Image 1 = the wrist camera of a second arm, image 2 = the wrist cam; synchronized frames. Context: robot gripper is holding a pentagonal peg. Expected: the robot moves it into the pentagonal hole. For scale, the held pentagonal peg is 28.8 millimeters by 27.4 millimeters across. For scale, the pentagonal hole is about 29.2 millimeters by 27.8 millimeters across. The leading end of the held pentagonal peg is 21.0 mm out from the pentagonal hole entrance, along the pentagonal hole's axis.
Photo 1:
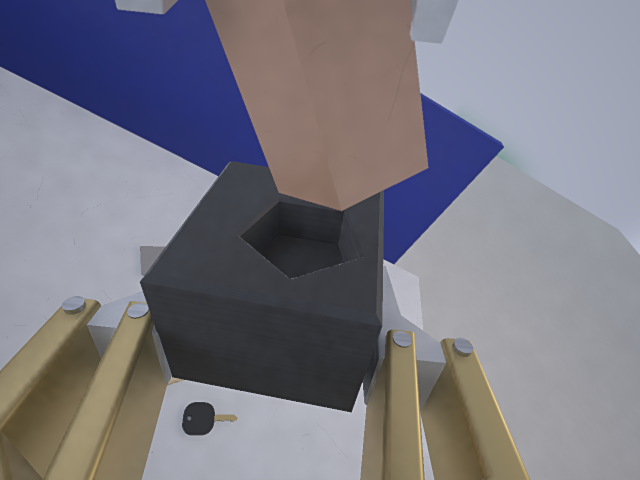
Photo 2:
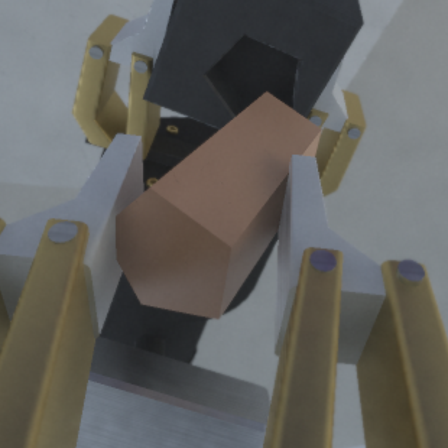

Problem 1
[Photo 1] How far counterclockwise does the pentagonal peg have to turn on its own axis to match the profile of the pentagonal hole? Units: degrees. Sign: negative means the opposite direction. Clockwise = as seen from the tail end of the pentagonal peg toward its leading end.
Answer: +2
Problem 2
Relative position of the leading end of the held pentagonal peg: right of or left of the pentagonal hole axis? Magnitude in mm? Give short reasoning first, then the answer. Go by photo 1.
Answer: Leading end at [351, 169], pentagonal hole at [303, 232]
Gap along the axis ≈ 21.0 mm
Pushed straight in, it lands at [337, 248]
Its miss has a component of 35.7 px right
Scale that way ≈ 4.13 px/mm
Offset = 35.7 / 4.13 = 8.6 mm
=> 8.6 mm right
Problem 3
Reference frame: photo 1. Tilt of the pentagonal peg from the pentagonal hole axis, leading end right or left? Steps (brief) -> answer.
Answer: Leading end at [351, 169]
20 mm back along its center line: [325, 62]
If it were straight, that would be at [370, 60]
The difference has a component of 44.6 px left
At about 6.08 px/mm, that's 44.6 / 6.08 = 7.3 mm
Its tail end leans asin(7.3 / 20) = 21° that way, so its leading end points right
=> Right
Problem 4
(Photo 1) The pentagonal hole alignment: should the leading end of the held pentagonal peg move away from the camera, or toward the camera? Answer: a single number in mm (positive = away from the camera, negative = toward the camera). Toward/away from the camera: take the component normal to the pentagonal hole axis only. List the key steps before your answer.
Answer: Photo 1: leading end at [351, 169], pentagonal hole at [303, 232]
Photo 2: leading end at [273, 143], pentagonal hole at [255, 82]
Let g be the gap along the axis, d the offset away from photo 1's camera, and s the offset to the right in photo 1
s ≈ 8.6 mm
In photo 1 it looks 13.2 mm out along the axis: 0.77 g + 0.63 d - 0.04 s = 13.2
In photo 2 it looks 15.9 mm out along the axis: 0.51 g - 0.84 d + 0.18 s = 15.9
Solving: g = 21.1 mm, d = -4.3 mm
=> +4.3
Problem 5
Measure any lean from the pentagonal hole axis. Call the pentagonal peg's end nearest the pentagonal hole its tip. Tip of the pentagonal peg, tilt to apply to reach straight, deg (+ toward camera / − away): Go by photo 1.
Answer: -4°
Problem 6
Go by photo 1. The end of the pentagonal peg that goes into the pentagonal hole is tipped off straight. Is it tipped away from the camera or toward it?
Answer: toward
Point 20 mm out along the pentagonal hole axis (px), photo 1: [310, 158]
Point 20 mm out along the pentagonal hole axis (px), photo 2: [249, 119]
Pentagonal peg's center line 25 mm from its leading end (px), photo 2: [234, 185]
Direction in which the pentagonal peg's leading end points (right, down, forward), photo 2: [0.37, -0.38, 0.85]
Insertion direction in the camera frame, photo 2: [0.05, -0.58, 0.81]
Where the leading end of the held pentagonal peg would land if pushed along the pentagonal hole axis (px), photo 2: [277, 102]
